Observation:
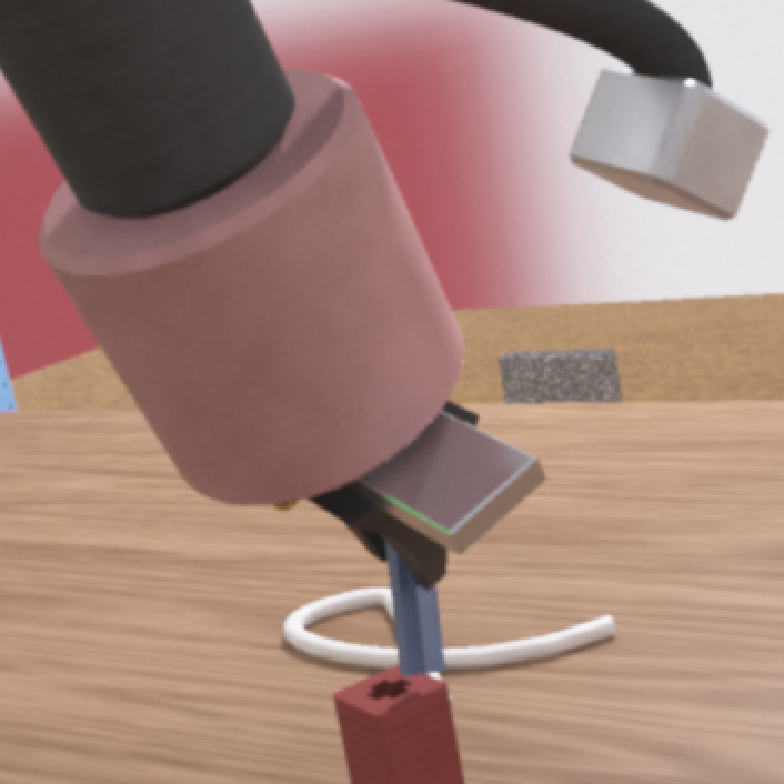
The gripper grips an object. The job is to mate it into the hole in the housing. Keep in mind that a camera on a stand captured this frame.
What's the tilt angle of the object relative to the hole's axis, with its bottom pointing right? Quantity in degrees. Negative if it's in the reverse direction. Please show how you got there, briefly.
Bottom at (422, 672)
10 mm back along its center line: (417, 626)
If it were straight, that would be at (414, 630)
The difference has a component of 3.6 px right
At about 4.63 px/mm, that's 3.6 / 4.63 = 0.8 mm
Its top leans asin(0.8 / 10) = 5° that way, so its bottom points left
=> -5
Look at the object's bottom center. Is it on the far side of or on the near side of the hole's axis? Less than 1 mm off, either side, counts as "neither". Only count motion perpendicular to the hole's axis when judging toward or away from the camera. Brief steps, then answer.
Bottom at (422, 672), hole at (389, 689)
Gap along the axis ≈ 4.8 mm
Pushed straight in, it lands at (426, 692)
Its miss has a component of 10.7 px to the near side
Scale that way ≈ 1.88 px/mm
Offset = 10.7 / 1.88 = 5.7 mm
=> near side
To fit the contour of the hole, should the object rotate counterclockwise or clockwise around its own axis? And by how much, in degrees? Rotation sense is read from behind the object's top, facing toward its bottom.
counterclockwise, 3 degrees
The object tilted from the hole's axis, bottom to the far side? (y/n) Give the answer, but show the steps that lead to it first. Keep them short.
If it were straight, the object would be seen about 66° from end-on
It's seen about 84° from end-on
Its top leans 84 - 66 = 18° to the far side, so its bottom points to the near side
=> no
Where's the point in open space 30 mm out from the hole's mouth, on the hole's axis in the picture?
(364, 563)
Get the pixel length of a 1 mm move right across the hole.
4.5
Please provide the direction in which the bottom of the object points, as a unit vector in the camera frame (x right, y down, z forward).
[0.11, 0.99, -0.04]
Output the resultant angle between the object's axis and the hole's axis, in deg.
18 degrees
